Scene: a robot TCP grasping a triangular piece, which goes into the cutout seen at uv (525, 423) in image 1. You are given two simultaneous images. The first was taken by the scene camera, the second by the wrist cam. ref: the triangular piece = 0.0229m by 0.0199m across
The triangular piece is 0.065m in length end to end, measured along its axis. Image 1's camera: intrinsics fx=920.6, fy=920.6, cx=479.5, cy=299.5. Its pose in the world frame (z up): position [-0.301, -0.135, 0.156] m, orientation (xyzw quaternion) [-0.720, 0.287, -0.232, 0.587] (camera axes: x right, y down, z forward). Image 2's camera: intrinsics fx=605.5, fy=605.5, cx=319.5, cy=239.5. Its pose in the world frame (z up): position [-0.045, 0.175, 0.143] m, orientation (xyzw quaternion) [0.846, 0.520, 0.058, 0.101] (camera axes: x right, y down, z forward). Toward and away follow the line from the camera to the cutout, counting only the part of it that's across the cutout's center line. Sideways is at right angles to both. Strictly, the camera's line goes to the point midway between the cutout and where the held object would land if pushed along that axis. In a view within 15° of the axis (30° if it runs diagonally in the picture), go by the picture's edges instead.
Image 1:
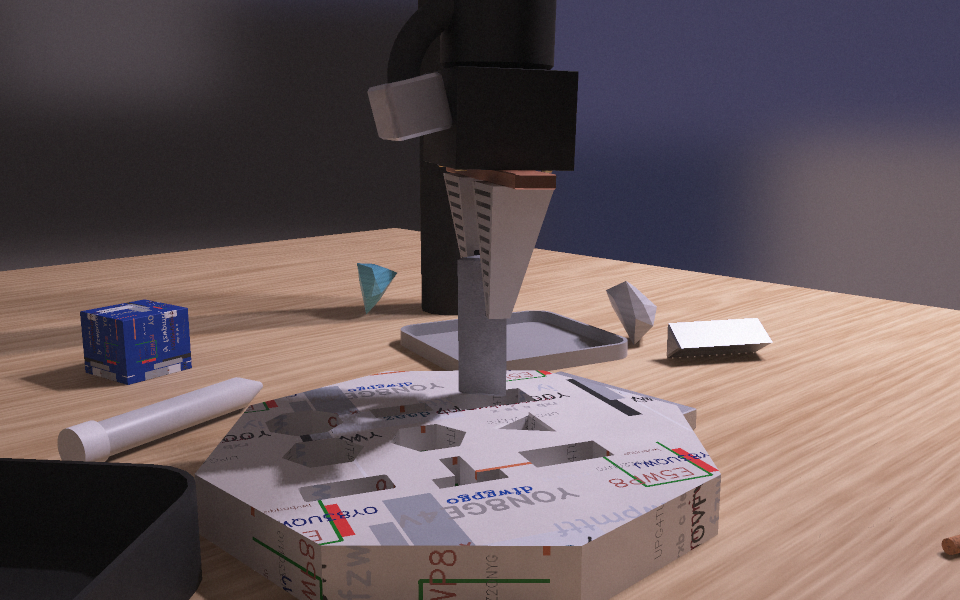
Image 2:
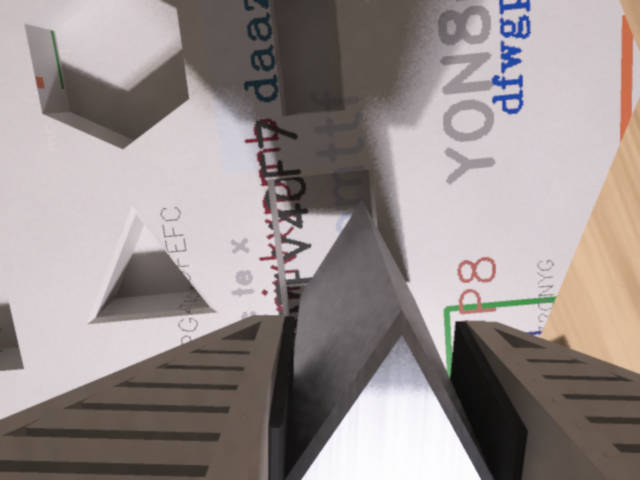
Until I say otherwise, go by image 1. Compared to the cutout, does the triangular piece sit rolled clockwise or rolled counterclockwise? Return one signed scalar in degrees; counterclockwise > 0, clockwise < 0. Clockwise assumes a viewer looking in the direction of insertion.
-7

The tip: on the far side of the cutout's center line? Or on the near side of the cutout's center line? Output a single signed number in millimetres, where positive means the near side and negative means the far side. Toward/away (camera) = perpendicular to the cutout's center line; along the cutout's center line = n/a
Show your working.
Image 1: tip at (485, 391), cutout at (525, 423)
Image 2: tip at (358, 263), cutout at (145, 281)
Let g be the gap along the axis, d the offset away from image 1's camera, and s the offset to the right in image 1
s ≈ -17.8 mm
In image 1 it looks 14.9 mm out along the axis: 0.94 g + 0.33 d + 0.01 s = 14.9
In image 2 it looks 28.0 mm across the axis (right is positive): 0.89 d + 0.45 s = 28.0
Solving: g = 1.8 mm, d = 40.5 mm
Answer: -40.5
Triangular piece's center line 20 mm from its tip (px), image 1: (485, 350)
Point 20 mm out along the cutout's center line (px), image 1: (525, 378)
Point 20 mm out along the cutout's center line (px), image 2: (112, 316)
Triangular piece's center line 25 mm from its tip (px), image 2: (367, 305)
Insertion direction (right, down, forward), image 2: [0.01, -0.23, 0.97]
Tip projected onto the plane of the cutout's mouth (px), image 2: (358, 261)
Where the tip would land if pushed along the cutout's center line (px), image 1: (485, 395)
